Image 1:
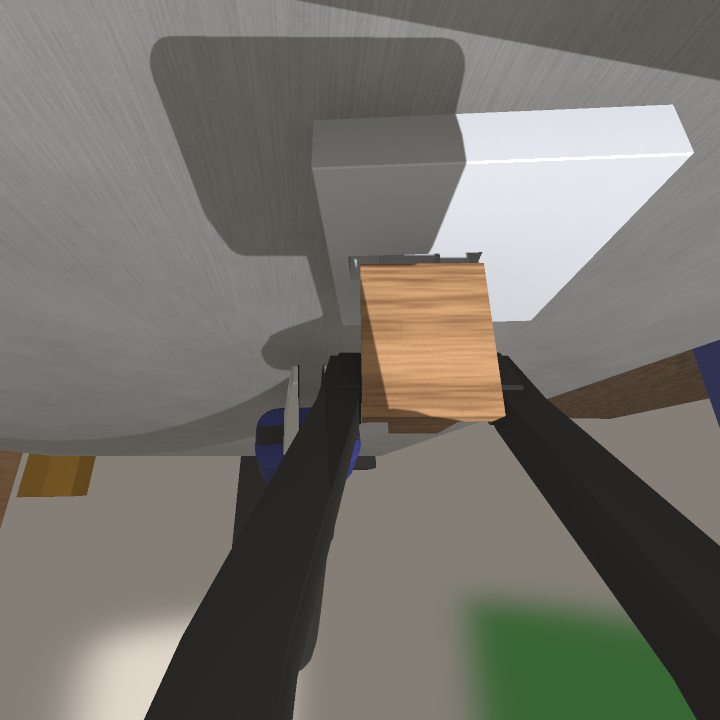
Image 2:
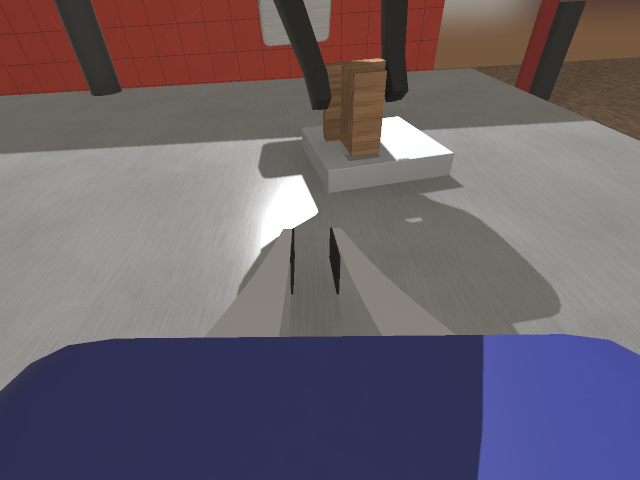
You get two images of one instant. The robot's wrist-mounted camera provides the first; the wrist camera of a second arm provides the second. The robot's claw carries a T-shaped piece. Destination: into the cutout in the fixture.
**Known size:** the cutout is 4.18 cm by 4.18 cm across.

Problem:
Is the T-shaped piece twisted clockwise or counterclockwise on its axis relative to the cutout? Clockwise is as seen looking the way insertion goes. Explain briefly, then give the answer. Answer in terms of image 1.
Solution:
Across its leading end, its midline runs from (360, 294) to (466, 293)
Matched to the cutout, that would run from (360, 295) to (466, 292)
So it's rolled about 2° clockwise
So: clockwise
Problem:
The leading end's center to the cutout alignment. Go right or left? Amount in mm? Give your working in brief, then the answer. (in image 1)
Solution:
Leading end at (413, 294), cutout at (408, 289)
Gap along the axis ≈ 2.3 mm
Pushed straight in, it lands at (412, 288)
Its miss has a component of 4.3 px right
Scale that way ≈ 2.76 px/mm
Offset = 4.3 / 2.76 = 1.6 mm
So: 1.6 mm left
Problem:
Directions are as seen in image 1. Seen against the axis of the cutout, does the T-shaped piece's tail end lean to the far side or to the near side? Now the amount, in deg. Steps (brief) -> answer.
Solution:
Leading end at (413, 294)
30 mm back along its center line: (418, 373)
If it were straight, that would be at (418, 372)
The difference has a component of 0.3 px to the far side
At about 0.86 px/mm, that's 0.3 / 0.86 = 0.3 mm
Its tail end leans asin(0.3 / 30) = 1° that way, so its leading end points to the near side
So: 1 degree to the far side
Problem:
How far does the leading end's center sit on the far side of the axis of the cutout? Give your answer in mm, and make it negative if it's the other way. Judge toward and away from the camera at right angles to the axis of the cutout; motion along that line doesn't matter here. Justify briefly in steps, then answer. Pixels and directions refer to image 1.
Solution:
Image 1: leading end at (413, 294), cutout at (408, 289)
Image 2: leading end at (356, 143), cutout at (354, 147)
Let g be the gap along the axis, d the offset away from image 1's camera, and s the offset to the right in image 1
s ≈ 1.6 mm
In image 1 it looks 1.9 mm out along the axis: 0.86 g + 0.51 d = 1.9
In image 2 it looks 2.5 mm out along the axis: 0.93 g - 0.32 d + 0.17 s = 2.5
Solving: g = 2.3 mm, d = -0.2 mm
So: -0.2
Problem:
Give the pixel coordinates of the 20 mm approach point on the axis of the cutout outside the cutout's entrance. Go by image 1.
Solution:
(411, 339)
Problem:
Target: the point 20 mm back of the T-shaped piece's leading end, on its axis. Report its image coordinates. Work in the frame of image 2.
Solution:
(358, 113)
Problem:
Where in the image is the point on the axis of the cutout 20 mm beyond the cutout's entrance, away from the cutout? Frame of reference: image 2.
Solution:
(355, 117)
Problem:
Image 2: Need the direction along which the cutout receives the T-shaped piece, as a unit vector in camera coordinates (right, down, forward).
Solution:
[0.05, 0.79, 0.61]
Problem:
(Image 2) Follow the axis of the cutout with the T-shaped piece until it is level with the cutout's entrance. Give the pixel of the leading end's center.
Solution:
(356, 146)
